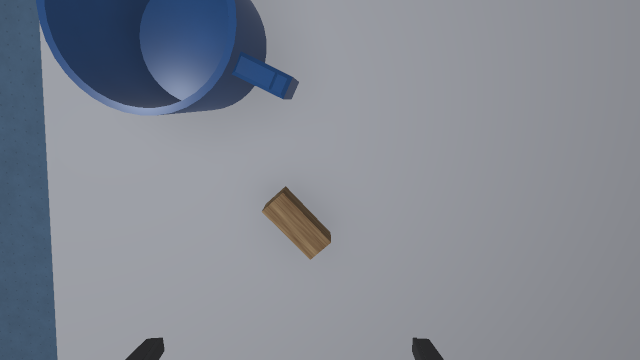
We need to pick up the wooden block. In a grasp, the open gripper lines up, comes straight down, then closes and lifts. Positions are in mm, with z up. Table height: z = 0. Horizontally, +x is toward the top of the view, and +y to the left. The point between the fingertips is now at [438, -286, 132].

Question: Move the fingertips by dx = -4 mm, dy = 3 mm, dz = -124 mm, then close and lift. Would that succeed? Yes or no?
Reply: Yes

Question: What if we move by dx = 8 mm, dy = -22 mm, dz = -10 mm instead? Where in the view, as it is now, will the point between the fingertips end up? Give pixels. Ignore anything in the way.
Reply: [344, 308]

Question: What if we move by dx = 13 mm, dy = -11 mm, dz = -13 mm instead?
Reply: [316, 292]

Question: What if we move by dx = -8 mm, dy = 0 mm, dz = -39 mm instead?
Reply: [296, 300]

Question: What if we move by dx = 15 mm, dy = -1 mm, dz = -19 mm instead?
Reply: [294, 280]
